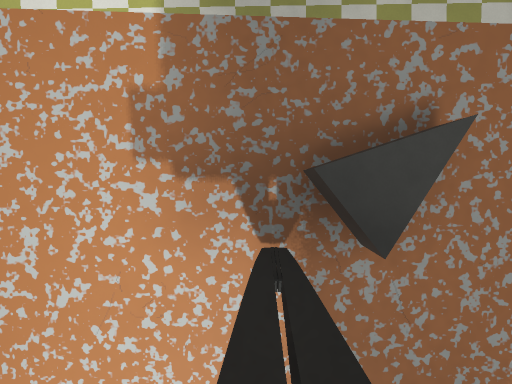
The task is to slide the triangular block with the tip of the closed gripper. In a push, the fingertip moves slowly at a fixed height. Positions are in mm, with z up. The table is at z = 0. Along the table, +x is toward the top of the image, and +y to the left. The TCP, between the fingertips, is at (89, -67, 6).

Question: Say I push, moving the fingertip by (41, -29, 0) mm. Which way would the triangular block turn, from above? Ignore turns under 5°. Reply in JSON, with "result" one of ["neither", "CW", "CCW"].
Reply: {"result": "CW"}
